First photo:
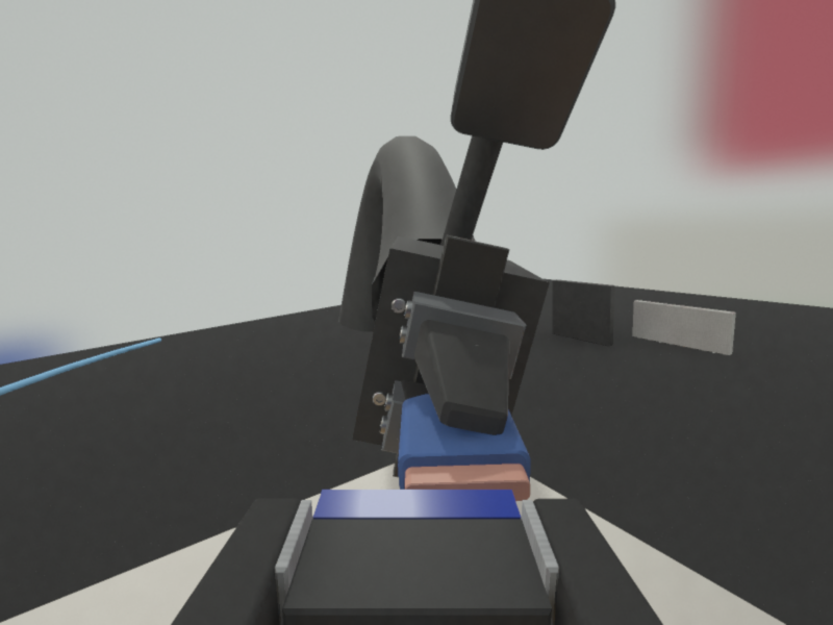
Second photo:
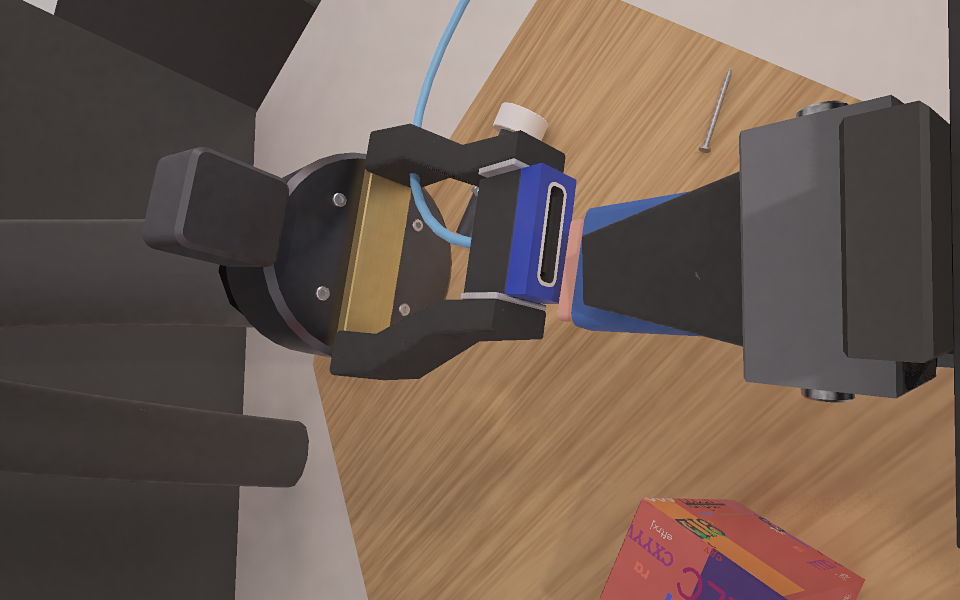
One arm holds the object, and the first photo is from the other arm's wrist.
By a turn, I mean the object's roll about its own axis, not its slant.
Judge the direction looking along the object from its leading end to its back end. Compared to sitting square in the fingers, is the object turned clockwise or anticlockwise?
Anticlockwise
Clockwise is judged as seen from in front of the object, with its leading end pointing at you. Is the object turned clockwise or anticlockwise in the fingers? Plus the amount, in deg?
Anticlockwise, 14°
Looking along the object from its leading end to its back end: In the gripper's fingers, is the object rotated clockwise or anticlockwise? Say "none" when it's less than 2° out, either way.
Anticlockwise
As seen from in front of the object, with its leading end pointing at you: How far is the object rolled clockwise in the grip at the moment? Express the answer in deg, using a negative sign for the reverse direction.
-14
